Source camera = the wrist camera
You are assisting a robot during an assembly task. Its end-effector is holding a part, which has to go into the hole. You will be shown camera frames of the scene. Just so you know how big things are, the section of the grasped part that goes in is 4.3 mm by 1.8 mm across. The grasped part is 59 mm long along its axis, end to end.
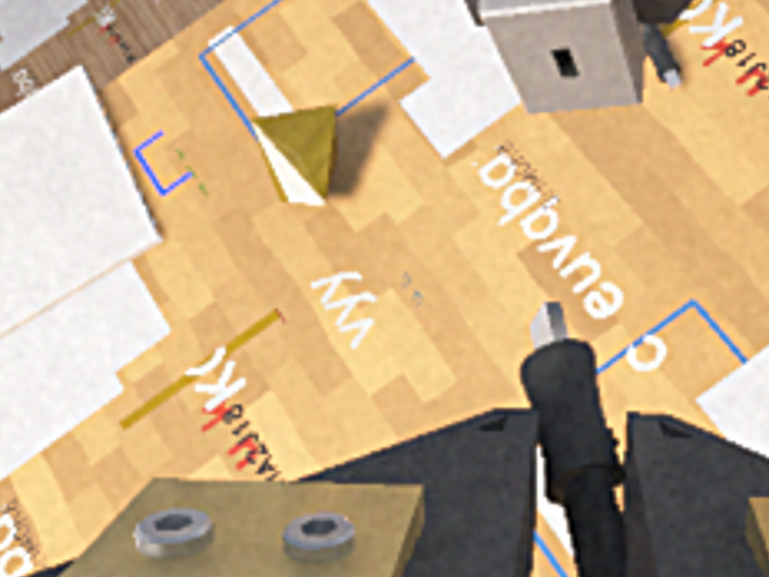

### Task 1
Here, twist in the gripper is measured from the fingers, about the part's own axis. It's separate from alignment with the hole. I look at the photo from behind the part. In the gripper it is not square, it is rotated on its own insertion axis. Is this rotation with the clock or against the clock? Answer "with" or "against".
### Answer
with

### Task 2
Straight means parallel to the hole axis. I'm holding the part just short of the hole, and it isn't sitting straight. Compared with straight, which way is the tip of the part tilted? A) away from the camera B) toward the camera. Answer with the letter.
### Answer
A

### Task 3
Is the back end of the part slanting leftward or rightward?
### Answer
It slants rightward.

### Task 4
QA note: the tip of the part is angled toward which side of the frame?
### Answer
Left

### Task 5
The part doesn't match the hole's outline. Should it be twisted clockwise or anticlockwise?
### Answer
anticlockwise

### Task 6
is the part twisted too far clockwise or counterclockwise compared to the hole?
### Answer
clockwise
